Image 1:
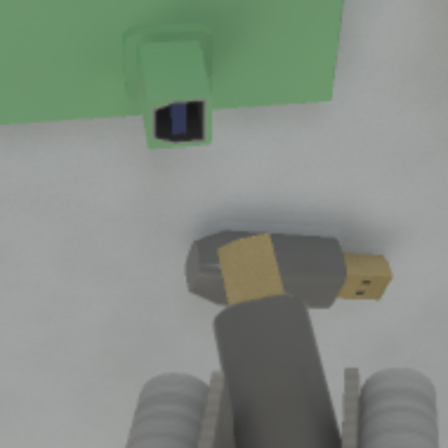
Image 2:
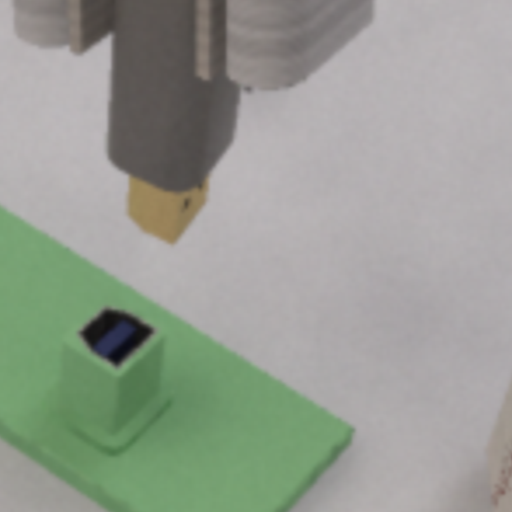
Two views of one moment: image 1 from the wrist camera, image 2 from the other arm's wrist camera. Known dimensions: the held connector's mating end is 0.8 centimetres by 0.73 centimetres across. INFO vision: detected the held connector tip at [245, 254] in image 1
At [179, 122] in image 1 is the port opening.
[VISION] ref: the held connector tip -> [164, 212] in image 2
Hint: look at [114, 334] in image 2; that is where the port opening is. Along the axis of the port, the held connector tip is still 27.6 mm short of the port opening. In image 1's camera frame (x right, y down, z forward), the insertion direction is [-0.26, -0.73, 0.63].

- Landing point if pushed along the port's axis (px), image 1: [215, 120]
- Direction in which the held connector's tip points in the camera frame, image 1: [-0.27, -0.76, 0.59]
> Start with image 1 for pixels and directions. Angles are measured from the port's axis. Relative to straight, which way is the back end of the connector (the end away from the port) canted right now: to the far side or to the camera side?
Far side
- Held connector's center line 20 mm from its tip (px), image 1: [272, 376]
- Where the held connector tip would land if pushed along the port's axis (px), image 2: [147, 356]
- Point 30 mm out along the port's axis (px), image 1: [207, 271]
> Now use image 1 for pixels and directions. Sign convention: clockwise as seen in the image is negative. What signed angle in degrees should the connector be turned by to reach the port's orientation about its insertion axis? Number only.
-7.4
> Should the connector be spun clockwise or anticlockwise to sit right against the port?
clockwise
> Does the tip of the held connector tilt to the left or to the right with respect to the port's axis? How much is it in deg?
Left, 0.3°
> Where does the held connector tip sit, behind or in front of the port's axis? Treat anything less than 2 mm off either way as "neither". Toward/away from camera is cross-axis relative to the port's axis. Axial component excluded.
neither
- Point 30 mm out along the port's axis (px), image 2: [129, 176]
